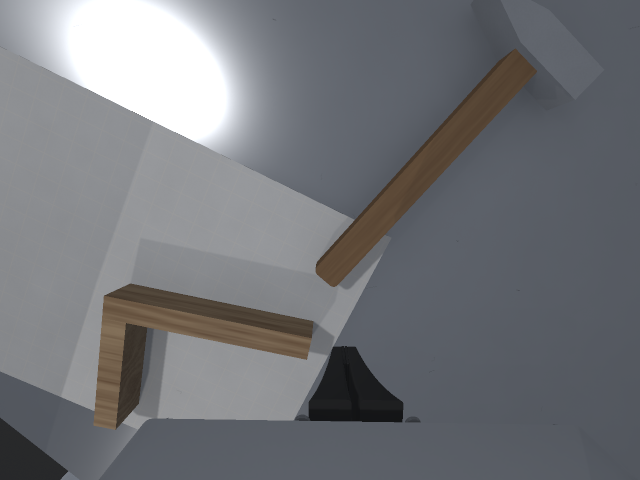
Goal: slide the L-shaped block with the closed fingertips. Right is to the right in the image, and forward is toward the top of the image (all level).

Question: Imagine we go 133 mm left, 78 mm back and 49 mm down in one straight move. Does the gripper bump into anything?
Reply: No
